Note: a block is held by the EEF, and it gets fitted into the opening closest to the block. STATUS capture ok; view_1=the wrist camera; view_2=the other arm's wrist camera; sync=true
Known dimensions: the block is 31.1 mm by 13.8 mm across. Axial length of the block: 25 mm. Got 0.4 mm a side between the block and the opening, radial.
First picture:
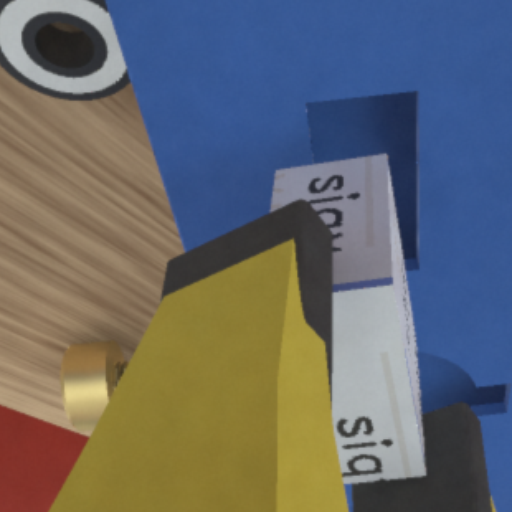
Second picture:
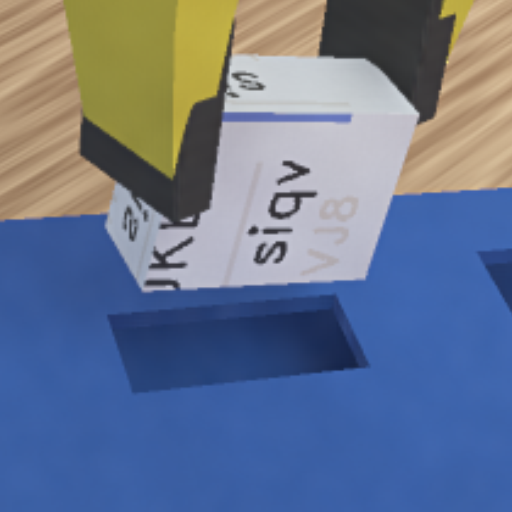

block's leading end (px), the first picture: (352, 263)
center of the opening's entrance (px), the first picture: (368, 195)
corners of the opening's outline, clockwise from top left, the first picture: (305, 102), (418, 90), (419, 269), (328, 279)
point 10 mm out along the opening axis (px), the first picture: (376, 242)
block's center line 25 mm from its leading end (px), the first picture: (351, 396)
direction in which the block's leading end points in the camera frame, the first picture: [0.00, -0.71, 0.70]
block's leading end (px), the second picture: (237, 253)
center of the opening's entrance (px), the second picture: (239, 341)
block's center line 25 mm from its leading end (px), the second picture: (285, 86)
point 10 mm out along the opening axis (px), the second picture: (251, 284)
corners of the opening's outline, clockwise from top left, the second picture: (106, 314), (335, 294), (370, 366), (132, 393)
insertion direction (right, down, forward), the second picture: [-0.23, 0.78, 0.57]
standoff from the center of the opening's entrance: 12.3 mm
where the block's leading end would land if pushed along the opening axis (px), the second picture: (224, 323)
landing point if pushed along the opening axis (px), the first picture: (345, 204)

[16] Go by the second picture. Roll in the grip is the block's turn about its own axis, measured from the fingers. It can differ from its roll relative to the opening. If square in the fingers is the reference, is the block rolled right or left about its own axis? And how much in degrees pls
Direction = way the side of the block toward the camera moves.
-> left, 20°

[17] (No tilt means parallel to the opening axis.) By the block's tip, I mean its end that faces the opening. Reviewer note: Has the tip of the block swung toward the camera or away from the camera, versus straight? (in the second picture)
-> The tip has swung 7° toward the camera.

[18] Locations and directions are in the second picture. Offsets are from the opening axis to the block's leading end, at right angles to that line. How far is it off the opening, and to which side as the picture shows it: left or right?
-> 2.5 mm to the left

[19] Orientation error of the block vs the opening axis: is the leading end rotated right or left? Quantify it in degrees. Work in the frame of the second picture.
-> left, 4°

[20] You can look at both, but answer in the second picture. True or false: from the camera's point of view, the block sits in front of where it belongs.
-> False

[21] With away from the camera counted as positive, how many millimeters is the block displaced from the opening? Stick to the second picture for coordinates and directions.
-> 2.8 mm

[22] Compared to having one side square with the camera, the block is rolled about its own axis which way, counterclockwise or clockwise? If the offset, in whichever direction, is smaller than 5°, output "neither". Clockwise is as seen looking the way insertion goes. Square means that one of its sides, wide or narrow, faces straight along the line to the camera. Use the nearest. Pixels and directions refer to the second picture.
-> counterclockwise

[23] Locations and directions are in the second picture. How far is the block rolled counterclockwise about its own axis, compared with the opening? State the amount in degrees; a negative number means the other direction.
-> 6

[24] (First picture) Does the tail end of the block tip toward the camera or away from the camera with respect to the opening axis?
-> toward

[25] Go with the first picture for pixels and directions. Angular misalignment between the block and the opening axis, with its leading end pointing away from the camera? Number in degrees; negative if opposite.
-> 7
